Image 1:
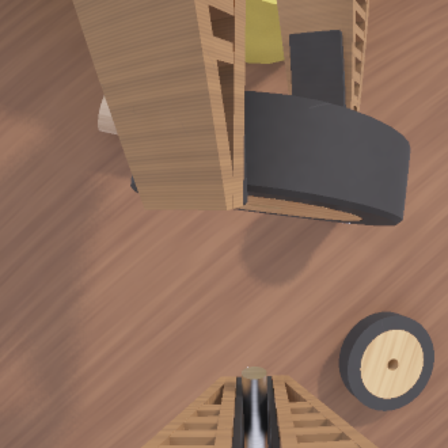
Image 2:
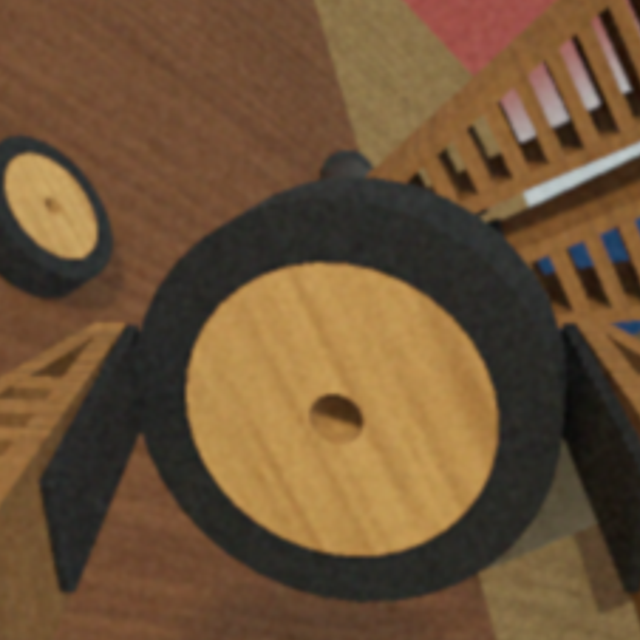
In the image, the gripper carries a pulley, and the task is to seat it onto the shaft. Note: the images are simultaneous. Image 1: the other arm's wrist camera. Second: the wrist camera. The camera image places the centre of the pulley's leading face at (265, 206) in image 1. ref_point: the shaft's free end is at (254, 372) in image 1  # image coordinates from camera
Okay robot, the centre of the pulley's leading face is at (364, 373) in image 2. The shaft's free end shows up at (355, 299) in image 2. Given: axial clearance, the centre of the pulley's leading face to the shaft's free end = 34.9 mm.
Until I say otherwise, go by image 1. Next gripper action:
Tilt the pulley's tail end 9 degrees to the left and 13 degrees toward the viewer, pivoting on its leading end. Shift the pulley 3.1 mm to the left and 1.8 mm away from the viewer. Then slide it straight on.

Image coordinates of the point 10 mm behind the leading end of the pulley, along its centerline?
(272, 152)

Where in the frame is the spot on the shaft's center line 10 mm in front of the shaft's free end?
(252, 329)

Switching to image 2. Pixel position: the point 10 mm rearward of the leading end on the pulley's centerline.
(343, 407)

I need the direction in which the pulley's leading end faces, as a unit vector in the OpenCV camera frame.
[0.29, -0.23, 0.93]

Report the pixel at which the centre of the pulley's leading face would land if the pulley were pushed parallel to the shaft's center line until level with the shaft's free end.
(357, 277)

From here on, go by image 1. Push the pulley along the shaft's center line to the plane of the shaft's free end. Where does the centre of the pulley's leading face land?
(269, 376)

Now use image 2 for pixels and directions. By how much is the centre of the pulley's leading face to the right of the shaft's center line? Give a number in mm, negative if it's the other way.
0.5
